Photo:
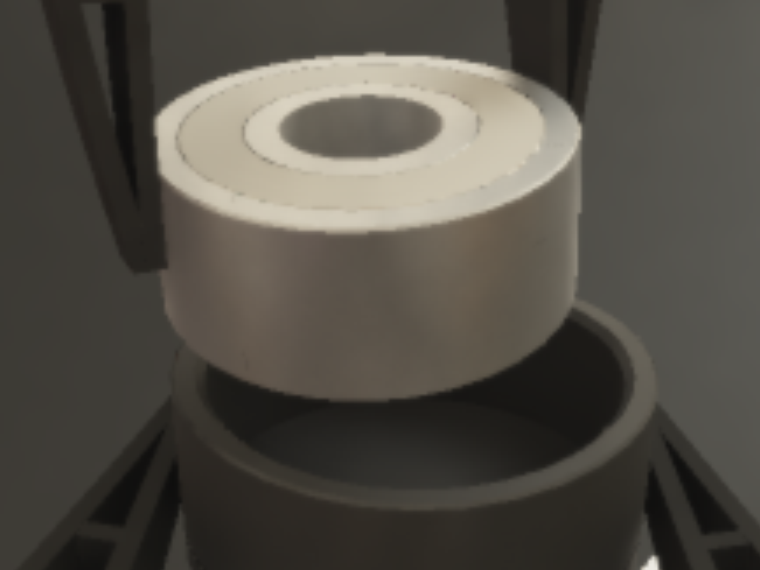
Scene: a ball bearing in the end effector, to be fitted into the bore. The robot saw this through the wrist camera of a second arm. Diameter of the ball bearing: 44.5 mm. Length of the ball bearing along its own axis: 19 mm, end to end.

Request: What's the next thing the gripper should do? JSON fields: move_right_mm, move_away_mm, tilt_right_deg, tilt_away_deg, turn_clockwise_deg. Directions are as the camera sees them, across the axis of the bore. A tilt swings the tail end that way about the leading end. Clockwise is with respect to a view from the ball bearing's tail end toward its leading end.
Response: {"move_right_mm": 4.9, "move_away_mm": -4.5, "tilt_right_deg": 3, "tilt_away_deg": 7, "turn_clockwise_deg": 0}
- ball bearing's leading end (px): [369, 277]
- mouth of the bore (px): [414, 364]
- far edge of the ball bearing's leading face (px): [372, 188]
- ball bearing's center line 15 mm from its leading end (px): [362, 157]
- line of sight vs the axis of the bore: 60°
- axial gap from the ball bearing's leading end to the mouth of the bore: 8.8 mm
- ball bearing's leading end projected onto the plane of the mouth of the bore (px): [369, 344]
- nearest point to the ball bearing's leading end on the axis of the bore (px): [415, 295]
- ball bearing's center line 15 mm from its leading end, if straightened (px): [369, 151]
